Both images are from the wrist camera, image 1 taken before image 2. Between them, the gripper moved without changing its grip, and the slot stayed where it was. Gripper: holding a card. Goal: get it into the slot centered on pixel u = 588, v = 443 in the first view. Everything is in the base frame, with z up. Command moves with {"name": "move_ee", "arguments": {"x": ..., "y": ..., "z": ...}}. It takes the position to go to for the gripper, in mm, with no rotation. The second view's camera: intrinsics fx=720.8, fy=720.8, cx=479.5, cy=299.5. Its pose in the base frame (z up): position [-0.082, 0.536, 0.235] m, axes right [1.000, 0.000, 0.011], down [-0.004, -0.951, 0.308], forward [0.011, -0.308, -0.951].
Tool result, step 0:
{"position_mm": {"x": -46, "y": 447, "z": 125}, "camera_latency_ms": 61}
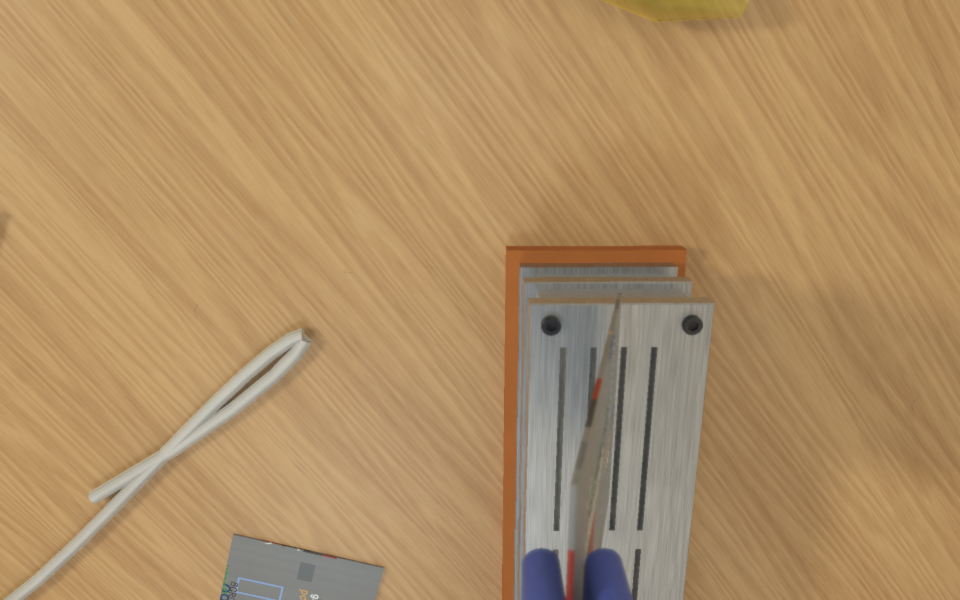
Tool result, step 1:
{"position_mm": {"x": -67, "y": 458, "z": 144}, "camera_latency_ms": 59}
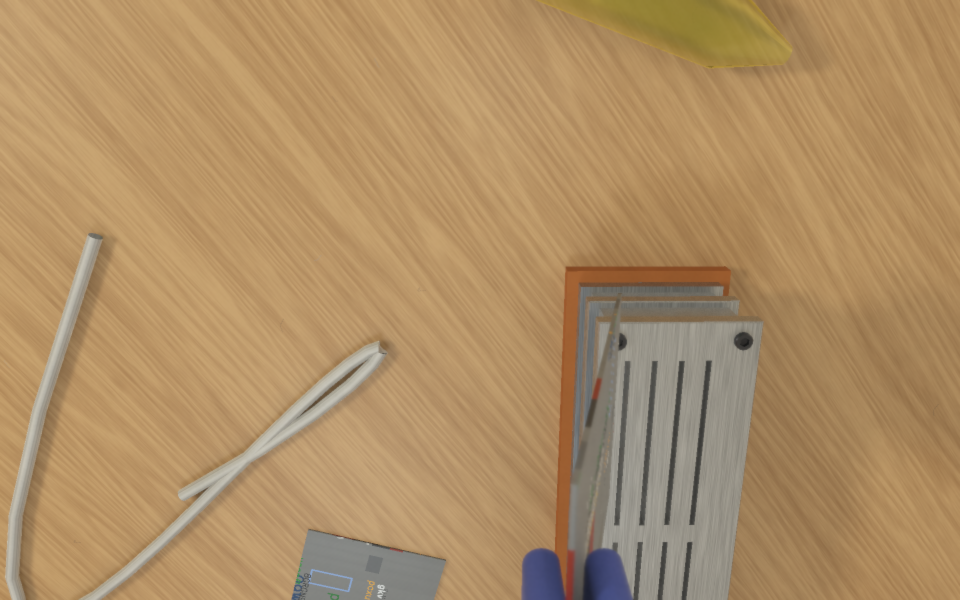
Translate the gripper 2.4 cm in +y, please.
{"name": "move_ee", "arguments": {"x": -67, "y": 482, "z": 144}}
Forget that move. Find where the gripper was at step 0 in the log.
{"x": -46, "y": 447, "z": 125}
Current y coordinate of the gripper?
458 mm
